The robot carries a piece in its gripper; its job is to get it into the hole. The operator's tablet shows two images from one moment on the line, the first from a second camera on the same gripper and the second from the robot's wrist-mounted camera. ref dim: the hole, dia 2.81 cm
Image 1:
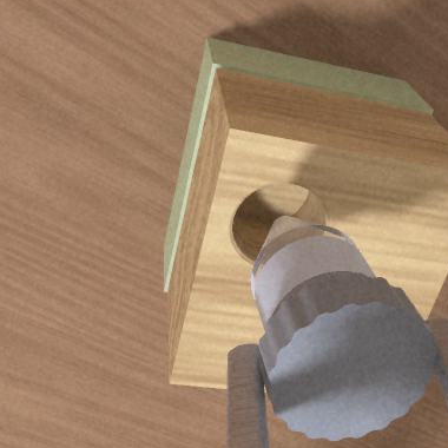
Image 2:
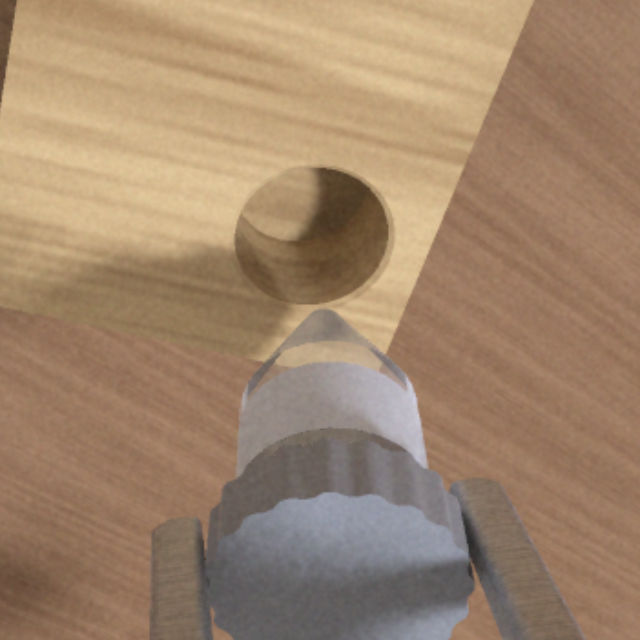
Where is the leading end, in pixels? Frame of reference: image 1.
(284, 227)

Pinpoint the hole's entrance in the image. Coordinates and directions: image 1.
(280, 227)

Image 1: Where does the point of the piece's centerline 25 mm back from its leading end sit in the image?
(307, 276)

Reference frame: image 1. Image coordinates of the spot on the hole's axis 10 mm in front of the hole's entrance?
(285, 245)

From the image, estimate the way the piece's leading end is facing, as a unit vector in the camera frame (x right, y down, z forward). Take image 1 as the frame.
[-0.21, -0.48, 0.85]

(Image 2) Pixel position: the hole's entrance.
(311, 241)

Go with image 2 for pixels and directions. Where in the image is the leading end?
(323, 325)

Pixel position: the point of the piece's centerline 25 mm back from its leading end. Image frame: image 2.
(328, 415)

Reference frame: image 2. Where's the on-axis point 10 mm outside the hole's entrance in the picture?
(317, 268)

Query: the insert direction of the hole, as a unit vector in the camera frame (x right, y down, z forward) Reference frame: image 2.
[-0.02, -0.55, 0.83]

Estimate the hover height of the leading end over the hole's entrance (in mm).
14.6

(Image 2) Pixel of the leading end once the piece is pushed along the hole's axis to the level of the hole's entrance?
(315, 283)

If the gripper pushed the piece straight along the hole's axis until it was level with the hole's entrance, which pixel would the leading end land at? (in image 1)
(276, 201)

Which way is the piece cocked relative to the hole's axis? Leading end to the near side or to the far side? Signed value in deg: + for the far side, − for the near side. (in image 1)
0.4

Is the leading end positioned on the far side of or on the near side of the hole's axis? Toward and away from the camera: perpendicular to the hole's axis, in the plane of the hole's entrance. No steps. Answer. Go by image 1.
Near side

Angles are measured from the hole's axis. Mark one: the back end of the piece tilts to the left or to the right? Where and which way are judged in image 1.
right

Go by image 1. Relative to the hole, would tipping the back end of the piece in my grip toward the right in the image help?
No
